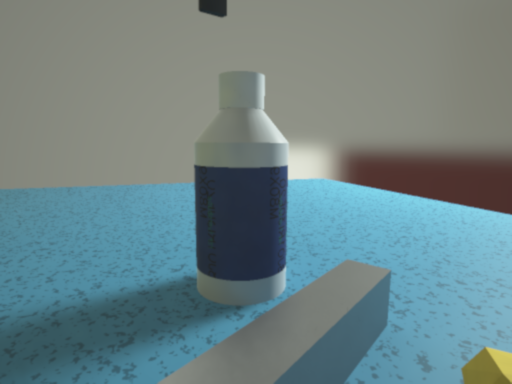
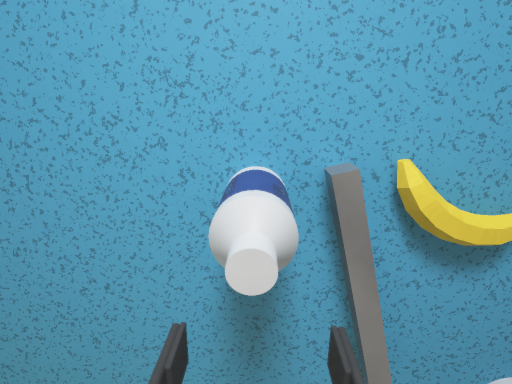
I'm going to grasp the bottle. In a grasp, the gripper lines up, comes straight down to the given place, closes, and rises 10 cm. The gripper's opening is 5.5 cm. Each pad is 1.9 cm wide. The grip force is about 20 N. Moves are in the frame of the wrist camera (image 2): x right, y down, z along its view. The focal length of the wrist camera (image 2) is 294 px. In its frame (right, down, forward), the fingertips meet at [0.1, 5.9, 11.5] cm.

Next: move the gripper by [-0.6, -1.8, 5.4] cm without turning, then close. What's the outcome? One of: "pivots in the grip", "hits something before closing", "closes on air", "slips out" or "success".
success
